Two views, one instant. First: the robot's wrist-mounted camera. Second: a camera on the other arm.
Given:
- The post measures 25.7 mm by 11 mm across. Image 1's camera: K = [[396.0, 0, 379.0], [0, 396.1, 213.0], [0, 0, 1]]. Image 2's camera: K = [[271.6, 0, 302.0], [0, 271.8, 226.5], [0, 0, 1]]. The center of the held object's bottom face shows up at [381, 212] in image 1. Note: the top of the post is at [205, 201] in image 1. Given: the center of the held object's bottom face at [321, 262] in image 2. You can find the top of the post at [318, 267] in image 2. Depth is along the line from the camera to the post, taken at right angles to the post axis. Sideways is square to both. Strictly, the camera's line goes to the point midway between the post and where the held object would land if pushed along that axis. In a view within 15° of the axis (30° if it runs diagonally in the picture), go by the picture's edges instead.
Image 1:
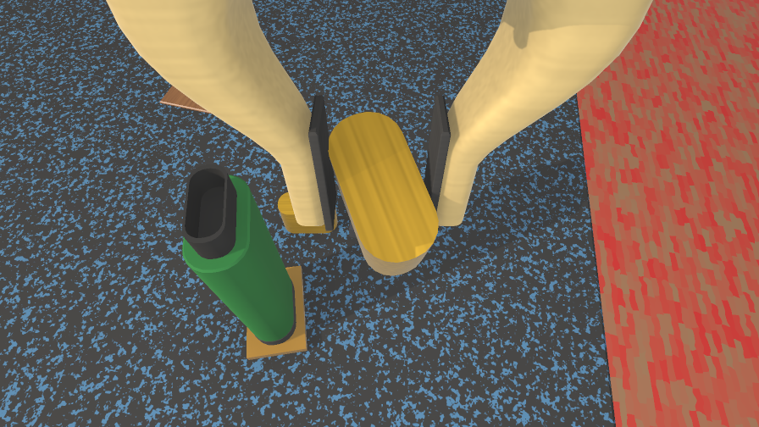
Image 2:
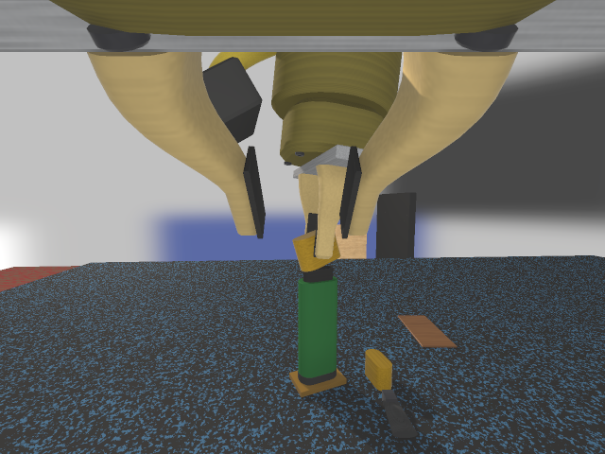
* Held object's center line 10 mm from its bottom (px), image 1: [381, 199]
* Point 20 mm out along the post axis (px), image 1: [174, 153]
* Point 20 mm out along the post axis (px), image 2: [318, 243]
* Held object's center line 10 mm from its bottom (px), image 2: [317, 247]
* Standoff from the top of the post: 15.7 mm
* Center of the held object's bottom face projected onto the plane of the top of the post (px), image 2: [321, 287]
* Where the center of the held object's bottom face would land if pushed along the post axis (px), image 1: [379, 244]

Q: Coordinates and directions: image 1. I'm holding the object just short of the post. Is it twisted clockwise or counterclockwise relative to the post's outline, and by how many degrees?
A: Counterclockwise, 11.6 degrees.

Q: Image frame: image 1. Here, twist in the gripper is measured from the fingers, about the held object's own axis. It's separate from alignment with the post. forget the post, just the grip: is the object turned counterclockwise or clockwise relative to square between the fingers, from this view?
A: counterclockwise

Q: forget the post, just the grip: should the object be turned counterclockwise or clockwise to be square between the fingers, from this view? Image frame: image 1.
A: clockwise

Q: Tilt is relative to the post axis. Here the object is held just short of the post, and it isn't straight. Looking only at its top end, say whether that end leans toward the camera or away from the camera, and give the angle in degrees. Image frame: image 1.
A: Toward the camera, 14.3°

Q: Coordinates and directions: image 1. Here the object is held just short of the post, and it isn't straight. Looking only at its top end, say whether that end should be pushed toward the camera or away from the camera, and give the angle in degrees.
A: Away from the camera, 14.3°

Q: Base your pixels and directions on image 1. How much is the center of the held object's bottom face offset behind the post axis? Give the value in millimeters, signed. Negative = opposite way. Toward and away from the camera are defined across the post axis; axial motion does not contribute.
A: -29.8

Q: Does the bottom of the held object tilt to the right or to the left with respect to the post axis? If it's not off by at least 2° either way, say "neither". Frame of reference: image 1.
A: Right

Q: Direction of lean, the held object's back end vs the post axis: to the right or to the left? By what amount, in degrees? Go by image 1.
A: 7.1° left
